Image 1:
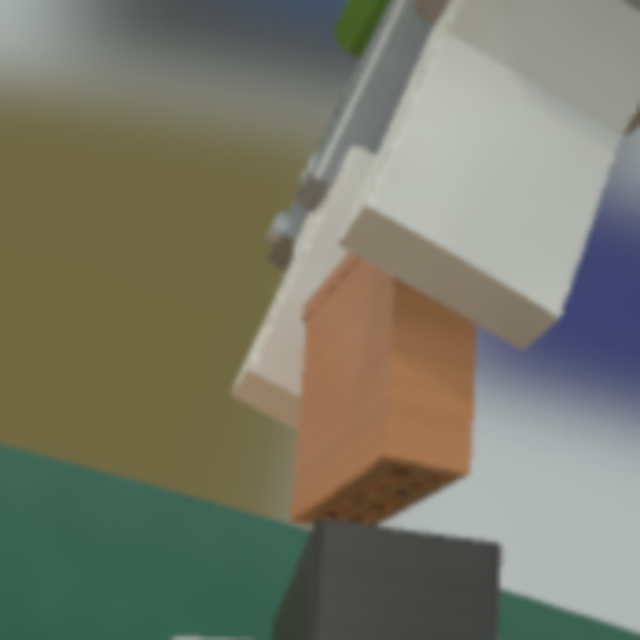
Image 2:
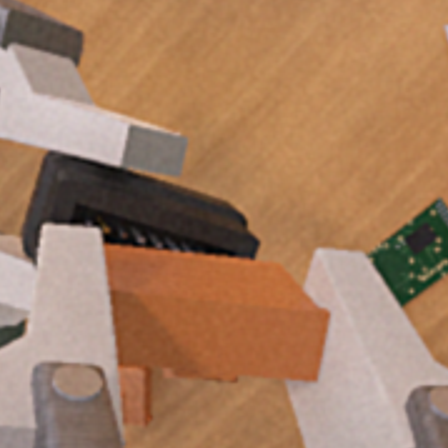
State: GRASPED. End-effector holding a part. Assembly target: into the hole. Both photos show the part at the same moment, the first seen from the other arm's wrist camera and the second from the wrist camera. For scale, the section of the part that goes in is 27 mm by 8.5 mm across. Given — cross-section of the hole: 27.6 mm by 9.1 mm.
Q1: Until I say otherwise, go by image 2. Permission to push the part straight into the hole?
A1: Not yet. Tilt the part's back end 5° right, pivoting on its leading end. Twist it 12° clockwise, as seen from its back end. Shift the part 4.2 mm left and 1.1 mm up in the image. Then guide it straight in.
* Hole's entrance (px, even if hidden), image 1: [374, 589]
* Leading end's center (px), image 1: [372, 501]
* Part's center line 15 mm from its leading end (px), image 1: [381, 359]
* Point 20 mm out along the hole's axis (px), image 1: [385, 393]
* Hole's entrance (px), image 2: [149, 254]
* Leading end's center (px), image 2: [187, 280]
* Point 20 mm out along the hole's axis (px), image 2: [173, 292]
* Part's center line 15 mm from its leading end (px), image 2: [201, 310]
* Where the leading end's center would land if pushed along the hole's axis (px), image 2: [174, 262]
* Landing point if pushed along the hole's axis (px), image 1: [365, 601]
